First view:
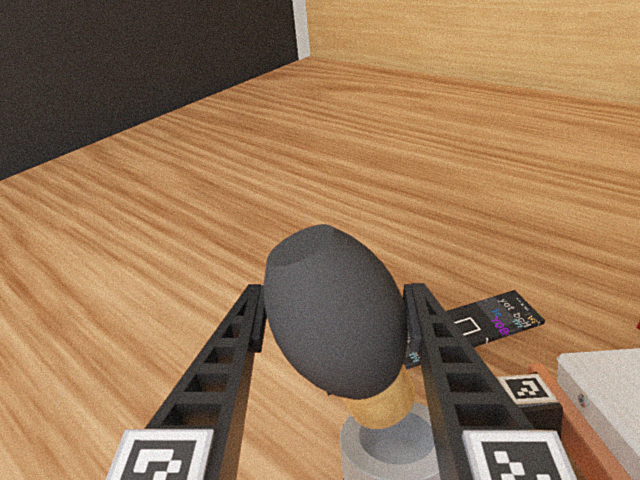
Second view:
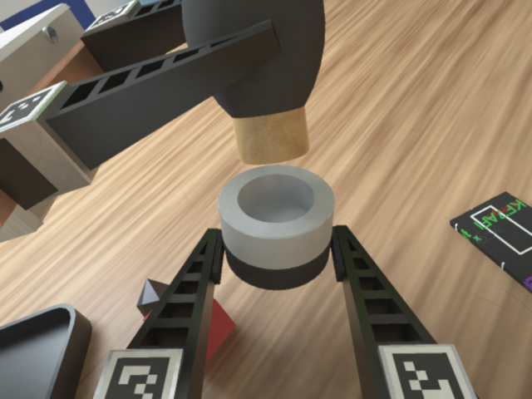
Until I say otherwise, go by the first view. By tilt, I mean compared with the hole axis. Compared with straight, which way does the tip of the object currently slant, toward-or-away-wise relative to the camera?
Away from the camera
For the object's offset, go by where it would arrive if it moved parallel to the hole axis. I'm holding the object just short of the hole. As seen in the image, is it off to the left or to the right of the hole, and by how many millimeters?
To the left, 3.4 mm
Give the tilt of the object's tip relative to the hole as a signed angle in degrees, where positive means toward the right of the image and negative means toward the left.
+19°
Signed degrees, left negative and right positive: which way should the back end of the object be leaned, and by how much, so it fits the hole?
+19°
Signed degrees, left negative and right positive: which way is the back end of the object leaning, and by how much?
-19°
